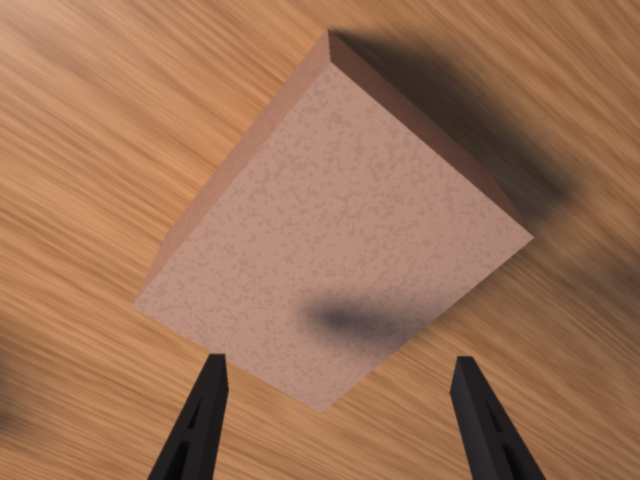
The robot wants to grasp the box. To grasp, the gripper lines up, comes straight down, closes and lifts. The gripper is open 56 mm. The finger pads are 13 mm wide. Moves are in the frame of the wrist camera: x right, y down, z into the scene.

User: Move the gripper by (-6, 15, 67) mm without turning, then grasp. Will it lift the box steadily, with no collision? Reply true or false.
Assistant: false
